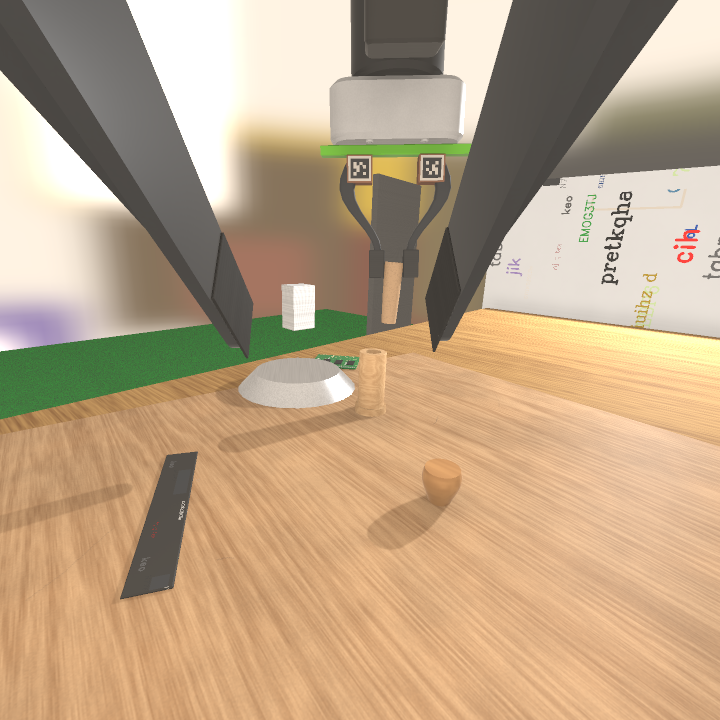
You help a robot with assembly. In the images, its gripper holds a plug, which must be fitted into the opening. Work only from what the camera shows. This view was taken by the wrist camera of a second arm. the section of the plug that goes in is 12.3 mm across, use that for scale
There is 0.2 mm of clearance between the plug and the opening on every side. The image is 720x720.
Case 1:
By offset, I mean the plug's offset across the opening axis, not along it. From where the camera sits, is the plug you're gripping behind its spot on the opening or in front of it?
In front
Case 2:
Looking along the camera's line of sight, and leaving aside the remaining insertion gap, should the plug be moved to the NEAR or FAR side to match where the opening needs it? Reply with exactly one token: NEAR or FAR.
FAR
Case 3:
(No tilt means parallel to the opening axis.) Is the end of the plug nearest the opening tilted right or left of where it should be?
left
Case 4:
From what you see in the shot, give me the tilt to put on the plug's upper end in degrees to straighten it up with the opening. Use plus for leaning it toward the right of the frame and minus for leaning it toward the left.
-2°
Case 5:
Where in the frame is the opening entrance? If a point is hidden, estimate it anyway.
(373, 351)
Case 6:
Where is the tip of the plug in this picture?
(388, 322)
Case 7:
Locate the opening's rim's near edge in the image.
(372, 353)
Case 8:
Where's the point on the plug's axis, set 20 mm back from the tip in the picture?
(391, 295)
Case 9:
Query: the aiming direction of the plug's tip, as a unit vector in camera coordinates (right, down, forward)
[-0.07, 0.96, 0.27]
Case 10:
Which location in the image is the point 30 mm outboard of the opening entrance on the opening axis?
(375, 313)
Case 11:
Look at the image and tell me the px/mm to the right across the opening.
1.3
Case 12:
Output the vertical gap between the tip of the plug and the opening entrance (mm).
25.7
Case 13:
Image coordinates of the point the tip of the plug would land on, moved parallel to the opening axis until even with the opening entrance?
(386, 356)
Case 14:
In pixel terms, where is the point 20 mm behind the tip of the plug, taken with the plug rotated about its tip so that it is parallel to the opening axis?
(390, 295)
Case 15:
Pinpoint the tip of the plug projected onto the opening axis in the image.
(374, 319)
